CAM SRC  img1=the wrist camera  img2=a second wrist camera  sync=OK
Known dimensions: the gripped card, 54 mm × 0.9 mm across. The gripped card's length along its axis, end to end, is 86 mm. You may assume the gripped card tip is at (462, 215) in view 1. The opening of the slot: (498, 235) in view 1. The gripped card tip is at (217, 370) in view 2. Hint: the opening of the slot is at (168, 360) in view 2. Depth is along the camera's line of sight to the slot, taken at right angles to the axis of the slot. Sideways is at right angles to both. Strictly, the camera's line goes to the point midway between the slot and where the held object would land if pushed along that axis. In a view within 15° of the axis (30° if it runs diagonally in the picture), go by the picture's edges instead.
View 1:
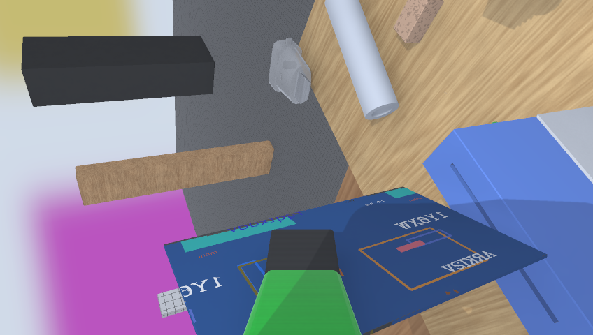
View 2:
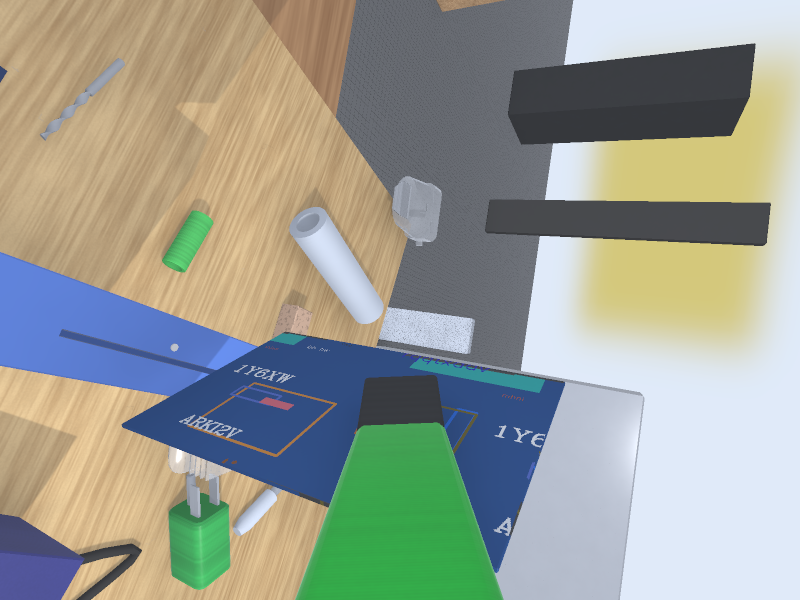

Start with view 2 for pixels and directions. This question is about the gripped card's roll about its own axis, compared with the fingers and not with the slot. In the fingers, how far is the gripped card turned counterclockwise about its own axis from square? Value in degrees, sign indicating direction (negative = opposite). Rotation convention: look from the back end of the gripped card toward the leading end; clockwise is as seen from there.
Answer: +1
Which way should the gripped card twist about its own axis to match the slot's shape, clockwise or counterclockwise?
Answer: clockwise
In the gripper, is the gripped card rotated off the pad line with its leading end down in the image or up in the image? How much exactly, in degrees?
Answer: down, 1 degree
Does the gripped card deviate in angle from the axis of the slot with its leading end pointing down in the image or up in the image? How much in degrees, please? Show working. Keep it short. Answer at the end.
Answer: Leading end at (217, 370)
50 mm back along its center line: (374, 410)
If it were straight, that would be at (376, 411)
The difference has a component of 0.1 px up in the image
At about 4.62 px/mm, that's 0.1 / 4.62 = 0.0 mm
Its back end leans asin(0.0 / 50) = 0° that way
So: 0 degrees
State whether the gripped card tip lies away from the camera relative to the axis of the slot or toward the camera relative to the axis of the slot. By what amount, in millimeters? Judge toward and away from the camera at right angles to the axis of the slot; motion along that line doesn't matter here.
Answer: away, 9.4 mm
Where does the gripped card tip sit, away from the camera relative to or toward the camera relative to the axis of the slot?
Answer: away
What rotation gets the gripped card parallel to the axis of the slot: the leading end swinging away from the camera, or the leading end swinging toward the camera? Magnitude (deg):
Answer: toward, 1 degree
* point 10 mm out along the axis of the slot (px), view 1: (475, 242)
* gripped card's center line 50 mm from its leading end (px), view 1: (325, 257)
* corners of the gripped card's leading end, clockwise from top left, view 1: (406, 187), (542, 251), (541, 254), (405, 189)
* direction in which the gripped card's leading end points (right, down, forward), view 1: [0.88, -0.16, 0.44]
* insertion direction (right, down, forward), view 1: [0.89, -0.15, 0.43]
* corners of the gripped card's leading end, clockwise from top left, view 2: (126, 420), (281, 333), (282, 335), (127, 423)
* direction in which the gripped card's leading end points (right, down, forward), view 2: [-0.88, -0.11, 0.46]
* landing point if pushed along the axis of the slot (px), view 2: (197, 365)
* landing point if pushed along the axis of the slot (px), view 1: (479, 210)
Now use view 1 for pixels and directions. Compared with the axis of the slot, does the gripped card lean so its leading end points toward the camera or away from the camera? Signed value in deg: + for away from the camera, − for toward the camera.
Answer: 0
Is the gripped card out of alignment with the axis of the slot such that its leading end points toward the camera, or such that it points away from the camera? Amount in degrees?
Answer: 0 degrees
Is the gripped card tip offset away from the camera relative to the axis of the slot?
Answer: yes
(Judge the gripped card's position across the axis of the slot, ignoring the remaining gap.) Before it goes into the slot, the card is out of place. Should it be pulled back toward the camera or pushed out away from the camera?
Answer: Pulled back
